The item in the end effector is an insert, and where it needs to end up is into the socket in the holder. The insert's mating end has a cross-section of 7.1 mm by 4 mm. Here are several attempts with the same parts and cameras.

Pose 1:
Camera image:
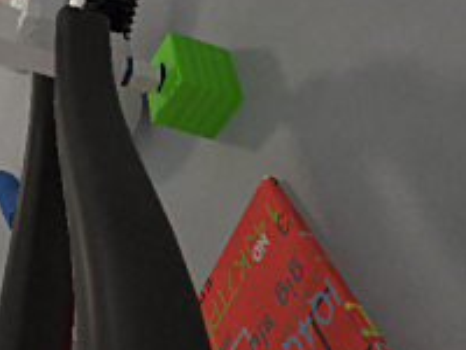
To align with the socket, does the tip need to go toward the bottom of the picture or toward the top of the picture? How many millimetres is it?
Up, 0.7 mm
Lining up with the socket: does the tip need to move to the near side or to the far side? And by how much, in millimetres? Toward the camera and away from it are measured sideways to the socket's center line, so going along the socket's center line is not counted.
Far side, 1.1 mm
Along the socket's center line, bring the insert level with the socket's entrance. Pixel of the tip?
[161, 79]

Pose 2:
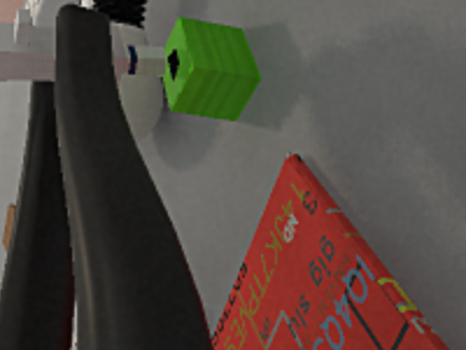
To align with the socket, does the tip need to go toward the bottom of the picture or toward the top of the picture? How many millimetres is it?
Down, 0.4 mm
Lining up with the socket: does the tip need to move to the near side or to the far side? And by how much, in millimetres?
Near side, 1.6 mm
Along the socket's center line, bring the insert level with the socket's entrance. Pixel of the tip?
[171, 60]

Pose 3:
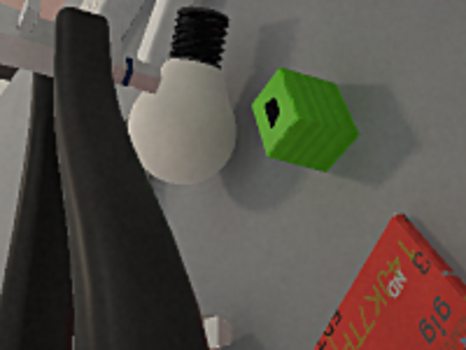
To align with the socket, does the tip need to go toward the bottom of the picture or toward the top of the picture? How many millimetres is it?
0.0 mm
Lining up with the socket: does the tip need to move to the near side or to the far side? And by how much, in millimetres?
0.0 mm
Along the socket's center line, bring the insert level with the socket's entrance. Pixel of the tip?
[272, 110]

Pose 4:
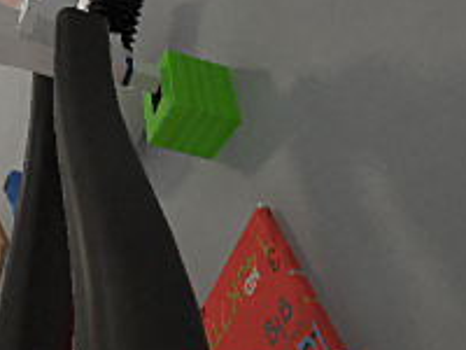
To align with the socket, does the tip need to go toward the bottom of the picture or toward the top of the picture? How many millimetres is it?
Down, 3.8 mm
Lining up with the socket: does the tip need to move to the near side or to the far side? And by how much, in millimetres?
Near side, 1.8 mm
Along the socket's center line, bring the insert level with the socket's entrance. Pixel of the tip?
[157, 78]

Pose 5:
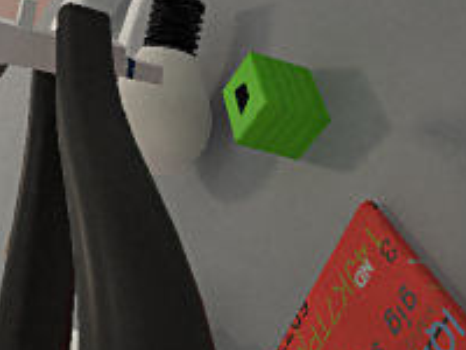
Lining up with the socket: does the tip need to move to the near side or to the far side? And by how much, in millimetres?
Near side, 3.8 mm
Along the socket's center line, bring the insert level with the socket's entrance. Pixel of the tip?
[234, 95]

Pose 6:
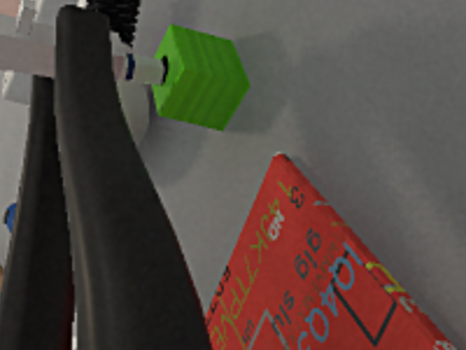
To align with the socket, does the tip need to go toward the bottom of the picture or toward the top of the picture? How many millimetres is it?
Up, 0.8 mm
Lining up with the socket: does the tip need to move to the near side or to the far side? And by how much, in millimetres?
Near side, 0.9 mm
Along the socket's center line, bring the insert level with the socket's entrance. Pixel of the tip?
[161, 71]

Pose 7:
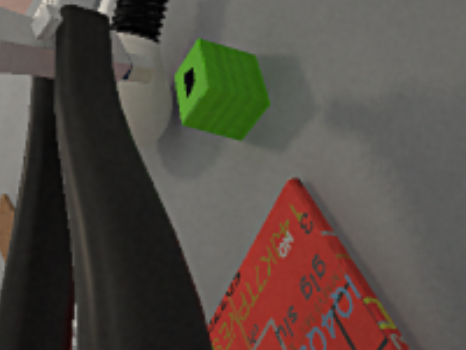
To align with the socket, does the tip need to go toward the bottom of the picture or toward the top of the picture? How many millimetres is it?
Down, 0.1 mm
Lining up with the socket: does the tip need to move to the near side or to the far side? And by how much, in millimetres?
0.0 mm
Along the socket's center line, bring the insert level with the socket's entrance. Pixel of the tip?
[189, 80]

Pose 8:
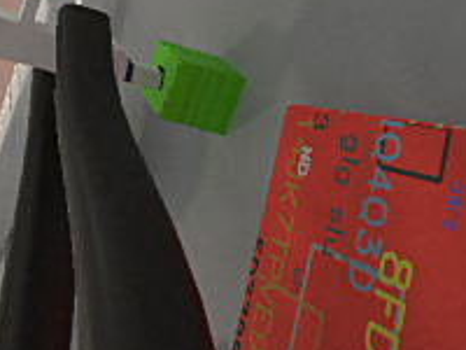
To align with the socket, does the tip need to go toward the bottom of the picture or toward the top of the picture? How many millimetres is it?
Up, 0.4 mm
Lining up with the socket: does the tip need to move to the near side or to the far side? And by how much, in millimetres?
Near side, 0.1 mm
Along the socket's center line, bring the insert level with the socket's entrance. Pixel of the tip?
[158, 78]
